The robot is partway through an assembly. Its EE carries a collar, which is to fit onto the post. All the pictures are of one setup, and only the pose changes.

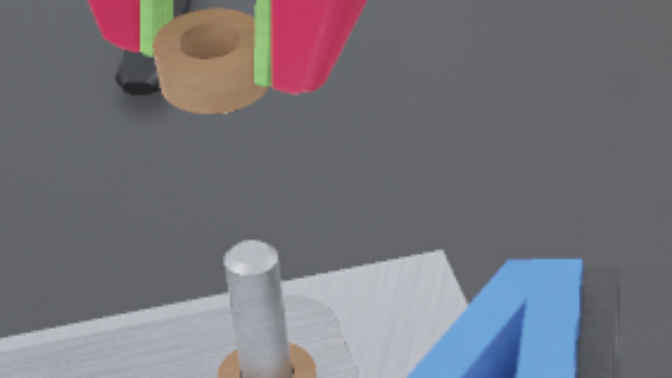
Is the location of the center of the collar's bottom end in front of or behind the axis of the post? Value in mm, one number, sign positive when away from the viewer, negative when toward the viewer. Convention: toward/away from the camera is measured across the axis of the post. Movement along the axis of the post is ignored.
-0.1

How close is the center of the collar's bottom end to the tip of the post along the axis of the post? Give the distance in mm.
28.4 mm

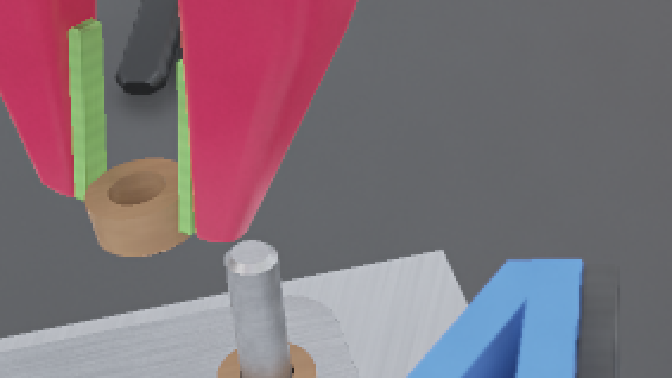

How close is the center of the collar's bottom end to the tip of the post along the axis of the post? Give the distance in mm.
5.1 mm

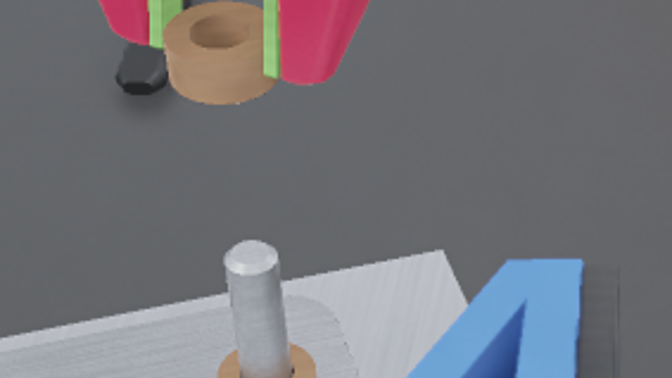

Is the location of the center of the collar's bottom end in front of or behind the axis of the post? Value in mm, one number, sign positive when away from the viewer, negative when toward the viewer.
0.0

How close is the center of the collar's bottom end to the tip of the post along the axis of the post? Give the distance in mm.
29.4 mm

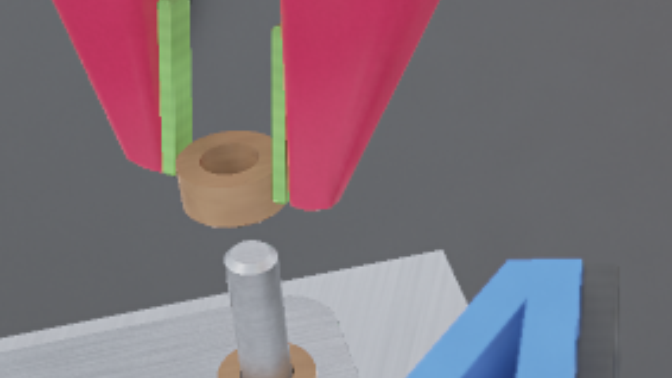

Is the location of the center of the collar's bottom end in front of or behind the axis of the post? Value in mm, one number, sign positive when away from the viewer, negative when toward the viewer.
-1.1

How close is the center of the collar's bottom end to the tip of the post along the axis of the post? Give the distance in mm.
10.1 mm

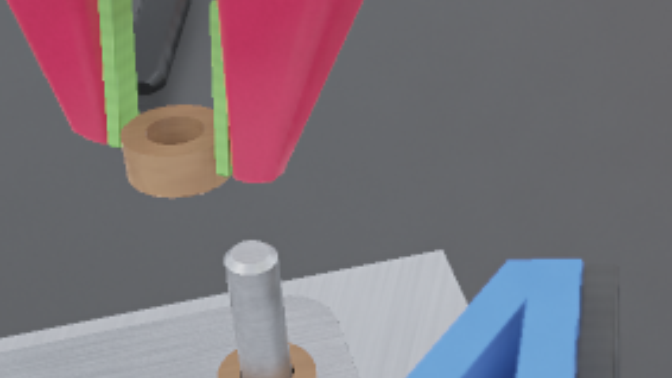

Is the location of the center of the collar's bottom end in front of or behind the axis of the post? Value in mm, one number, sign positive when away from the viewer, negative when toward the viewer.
4.3

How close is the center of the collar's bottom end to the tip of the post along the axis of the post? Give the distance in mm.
11.8 mm

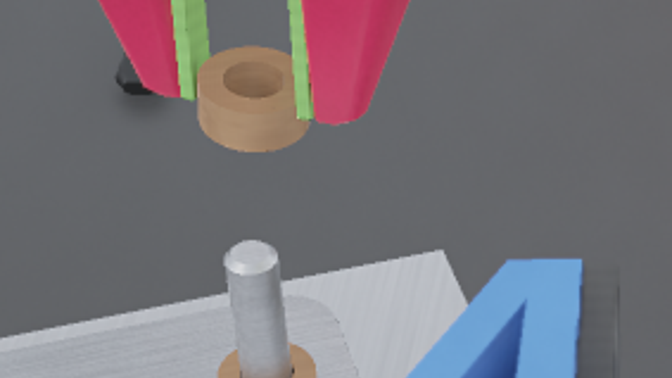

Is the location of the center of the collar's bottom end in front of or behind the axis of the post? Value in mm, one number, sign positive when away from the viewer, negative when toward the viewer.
-2.3

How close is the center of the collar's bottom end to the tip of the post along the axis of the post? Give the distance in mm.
23.6 mm
